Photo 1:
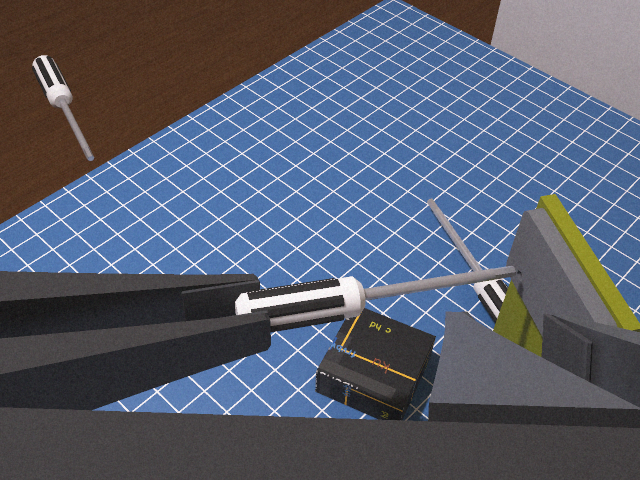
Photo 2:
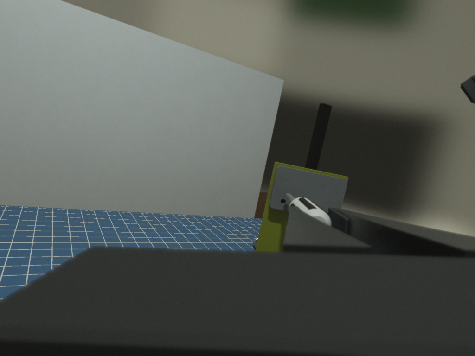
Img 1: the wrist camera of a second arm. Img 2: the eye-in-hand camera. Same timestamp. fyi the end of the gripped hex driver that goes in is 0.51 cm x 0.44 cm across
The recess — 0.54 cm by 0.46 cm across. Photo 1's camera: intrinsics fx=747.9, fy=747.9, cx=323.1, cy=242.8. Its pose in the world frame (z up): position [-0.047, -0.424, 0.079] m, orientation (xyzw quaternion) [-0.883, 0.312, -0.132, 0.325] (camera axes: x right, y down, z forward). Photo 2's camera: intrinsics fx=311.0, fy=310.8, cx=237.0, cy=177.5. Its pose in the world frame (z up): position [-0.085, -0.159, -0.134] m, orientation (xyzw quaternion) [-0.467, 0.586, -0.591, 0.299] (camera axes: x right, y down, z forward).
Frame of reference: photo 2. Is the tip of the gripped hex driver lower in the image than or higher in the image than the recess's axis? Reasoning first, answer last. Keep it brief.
Tip at (287, 195), recess at (283, 201)
Gap along the axis ≈ 5.7 mm
Pushed straight in, it lands at (286, 194)
Its miss has a component of 7.2 px toward the top of the picture
Scale that way ≈ 1.04 px/mm
Offset = 7.2 / 1.04 = 6.9 mm
=> higher
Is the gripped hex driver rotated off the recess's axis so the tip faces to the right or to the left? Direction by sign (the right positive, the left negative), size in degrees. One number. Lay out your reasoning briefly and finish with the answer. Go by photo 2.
Tip at (287, 195)
50 mm back along its center line: (296, 204)
If it were straight, that would be at (296, 206)
The difference has a component of 0.6 px to the left
At about 1.3 px/mm, that's 0.6 / 1.3 = 0.5 mm
Its rear end leans asin(0.5 / 50) = 1° that way, so its tip points to the right
=> +1
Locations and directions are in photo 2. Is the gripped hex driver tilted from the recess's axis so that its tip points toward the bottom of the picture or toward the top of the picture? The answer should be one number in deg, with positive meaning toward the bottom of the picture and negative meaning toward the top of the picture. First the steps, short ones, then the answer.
Tip at (287, 195)
50 mm back along its center line: (296, 204)
If it were straight, that would be at (296, 206)
The difference has a component of 2.5 px toward the top of the picture
At about 1.27 px/mm, that's 2.5 / 1.27 = 2.0 mm
Its rear end leans asin(2.0 / 50) = 2° that way, so its tip points toward the bottom of the picture
=> +2
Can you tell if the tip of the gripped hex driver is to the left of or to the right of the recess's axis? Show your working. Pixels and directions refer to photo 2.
Tip at (287, 195), recess at (283, 201)
Gap along the axis ≈ 5.7 mm
Pushed straight in, it lands at (286, 194)
Its miss has a component of 3.7 px to the right
Scale that way ≈ 1.06 px/mm
Offset = 3.7 / 1.06 = 3.5 mm
=> right
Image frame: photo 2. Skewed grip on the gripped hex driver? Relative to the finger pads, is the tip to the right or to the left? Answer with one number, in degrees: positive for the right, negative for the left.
0
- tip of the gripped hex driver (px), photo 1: (513, 270)
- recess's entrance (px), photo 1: (519, 275)
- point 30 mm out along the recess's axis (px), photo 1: (457, 288)
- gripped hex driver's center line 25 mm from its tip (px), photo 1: (460, 279)
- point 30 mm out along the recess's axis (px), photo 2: (287, 208)
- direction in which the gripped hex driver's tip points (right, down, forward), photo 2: [0.03, -0.08, 1.00]
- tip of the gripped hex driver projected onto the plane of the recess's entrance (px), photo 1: (525, 268)
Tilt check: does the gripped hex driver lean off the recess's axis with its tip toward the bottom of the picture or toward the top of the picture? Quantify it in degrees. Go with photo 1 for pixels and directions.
2° down
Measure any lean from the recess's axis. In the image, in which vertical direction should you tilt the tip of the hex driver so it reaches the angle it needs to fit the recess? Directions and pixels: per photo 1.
Up
